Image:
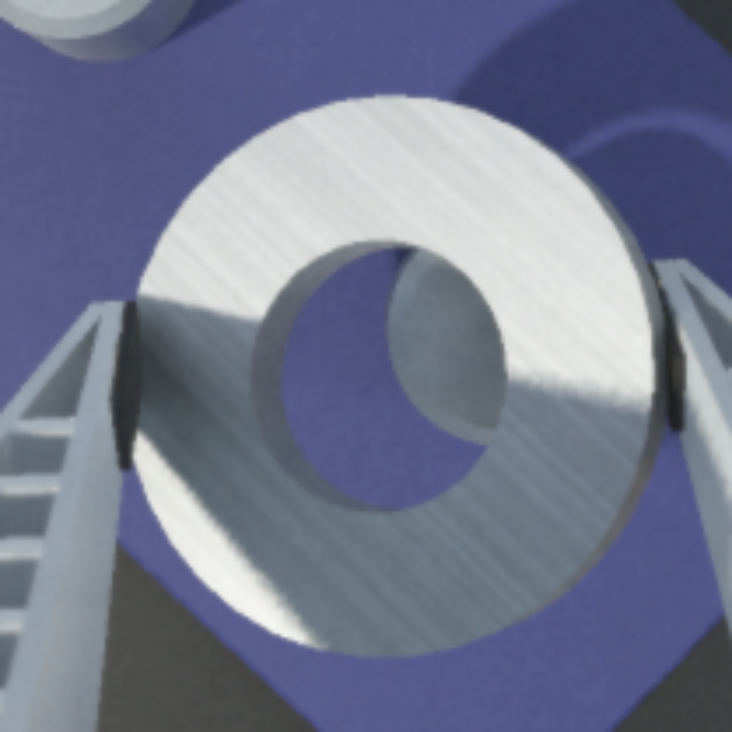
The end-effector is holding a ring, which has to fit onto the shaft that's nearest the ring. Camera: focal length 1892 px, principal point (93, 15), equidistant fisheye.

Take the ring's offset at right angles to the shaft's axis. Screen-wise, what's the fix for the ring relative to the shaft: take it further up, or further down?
Take it further up on the screen.

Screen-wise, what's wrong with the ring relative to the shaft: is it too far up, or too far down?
It's too far down on the screen.

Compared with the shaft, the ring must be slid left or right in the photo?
Right

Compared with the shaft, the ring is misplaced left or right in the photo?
Left

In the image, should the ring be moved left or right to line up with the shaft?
Right

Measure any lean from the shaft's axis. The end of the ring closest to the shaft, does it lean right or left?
It leans right.

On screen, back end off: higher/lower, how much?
Higher, 5°

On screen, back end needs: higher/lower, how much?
Lower, 5°
